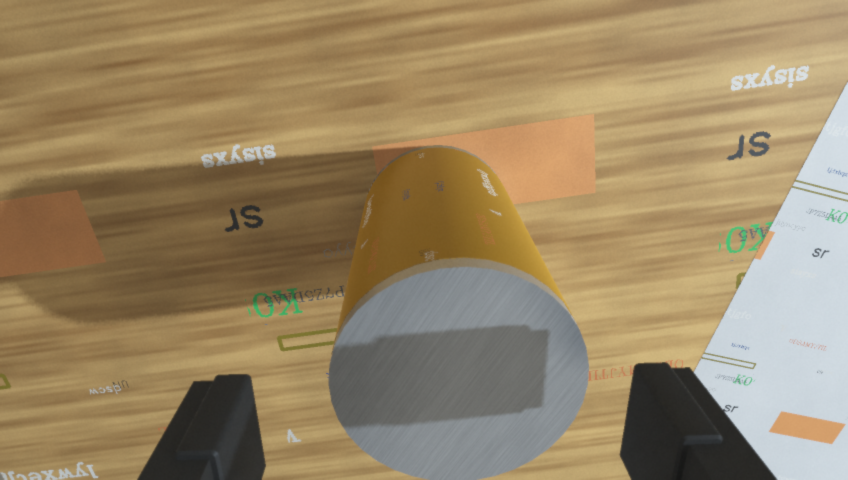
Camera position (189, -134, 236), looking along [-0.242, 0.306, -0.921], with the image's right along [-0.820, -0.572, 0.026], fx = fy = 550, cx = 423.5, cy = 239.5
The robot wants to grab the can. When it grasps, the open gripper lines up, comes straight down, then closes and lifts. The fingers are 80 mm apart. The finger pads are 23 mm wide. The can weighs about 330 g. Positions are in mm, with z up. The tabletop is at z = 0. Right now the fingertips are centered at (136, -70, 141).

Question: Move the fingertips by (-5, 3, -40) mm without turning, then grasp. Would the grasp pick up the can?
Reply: Yes.

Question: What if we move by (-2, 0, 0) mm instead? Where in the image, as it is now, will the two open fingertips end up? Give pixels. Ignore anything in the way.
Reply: (266, 425) and (631, 414)

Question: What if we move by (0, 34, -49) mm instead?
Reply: (246, 385) and (497, 378)

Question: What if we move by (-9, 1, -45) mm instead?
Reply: (321, 331) and (589, 324)
